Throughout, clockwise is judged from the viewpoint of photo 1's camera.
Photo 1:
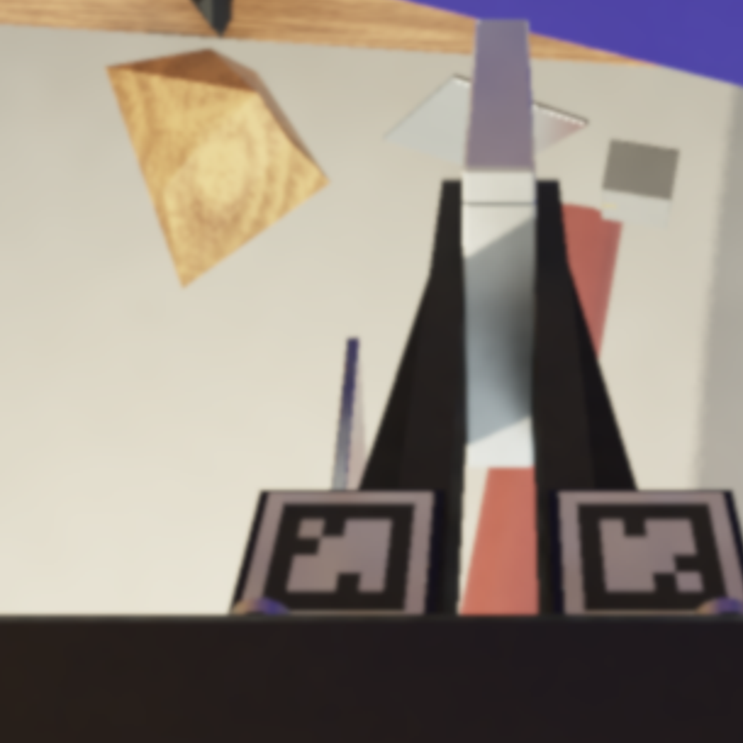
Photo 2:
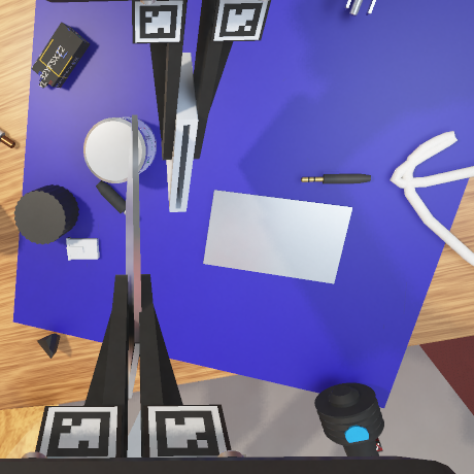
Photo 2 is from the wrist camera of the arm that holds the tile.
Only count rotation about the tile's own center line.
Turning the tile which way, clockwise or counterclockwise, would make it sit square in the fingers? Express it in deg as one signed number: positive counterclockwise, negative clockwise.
-4
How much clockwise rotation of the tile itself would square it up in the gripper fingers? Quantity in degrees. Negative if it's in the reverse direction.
4
